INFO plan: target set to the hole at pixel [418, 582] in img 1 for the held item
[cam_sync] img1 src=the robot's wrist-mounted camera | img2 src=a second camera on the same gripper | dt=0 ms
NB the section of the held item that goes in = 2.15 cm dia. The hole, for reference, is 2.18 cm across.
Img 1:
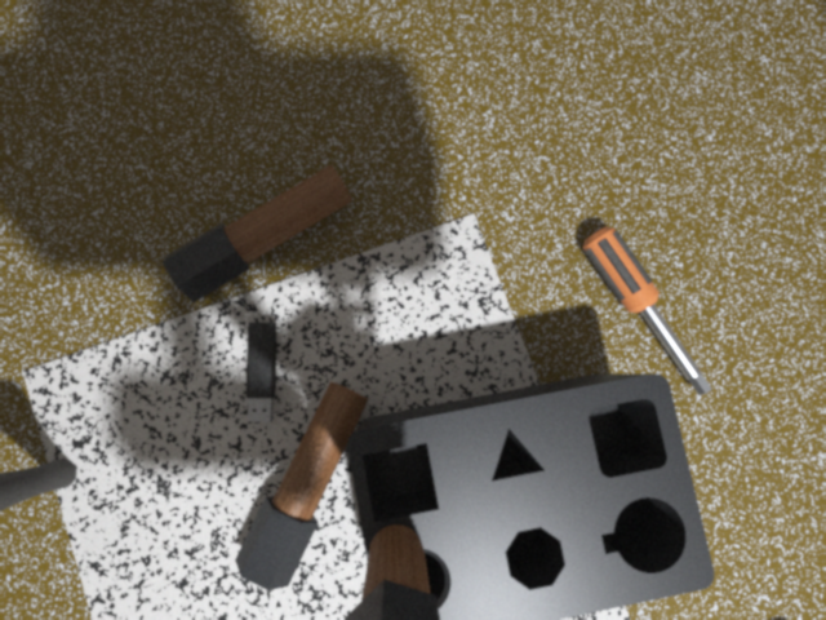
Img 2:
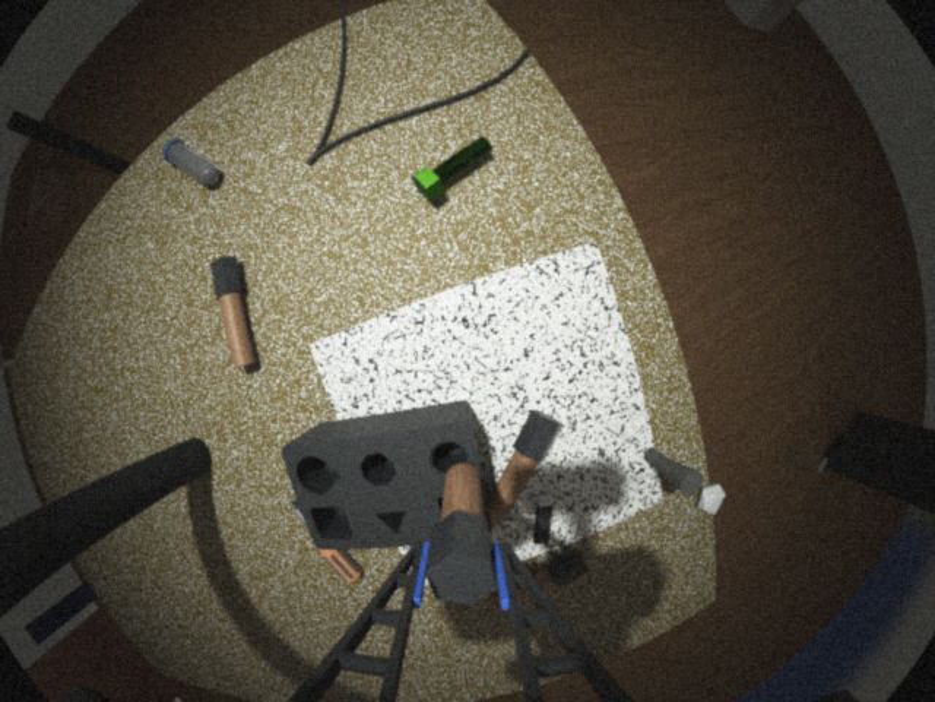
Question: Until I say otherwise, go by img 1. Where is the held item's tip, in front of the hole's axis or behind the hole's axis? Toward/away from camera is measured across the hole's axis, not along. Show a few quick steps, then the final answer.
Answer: Img 1: tip at (396, 553), hole at (418, 582)
Img 2: tip at (462, 478), hole at (448, 460)
Let g be the gap along the axis, d the offset away from img 1's camera, and s the offset to the right in img 1
s ≈ -8.2 mm
In img 1 it looks -11.0 mm out along the axis: 0.35 g + 0.93 d + 0.05 s = -11.0
In img 2 it looks 10.9 mm out along the axis: 0.38 g - 0.91 d + 0.16 s = 10.9
Solving: g = 2.6 mm, d = -12.4 mm
Answer: In front

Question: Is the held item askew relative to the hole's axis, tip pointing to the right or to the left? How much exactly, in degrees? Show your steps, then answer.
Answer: Tip at (396, 553)
50 mm back along its center line: (396, 610)
If it were straight, that would be at (396, 610)
The difference has a component of 0.0 px to the left
At about 3.35 px/mm, that's 0.0 / 3.35 = 0.0 mm
Its back end leans asin(0.0 / 50) = 0° that way
Answer: 0°
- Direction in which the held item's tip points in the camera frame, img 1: [-0.02, 0.11, 0.99]
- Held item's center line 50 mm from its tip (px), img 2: (462, 519)
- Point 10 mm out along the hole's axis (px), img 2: (448, 466)
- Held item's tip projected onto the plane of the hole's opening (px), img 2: (462, 477)
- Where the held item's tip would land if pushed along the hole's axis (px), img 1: (396, 551)
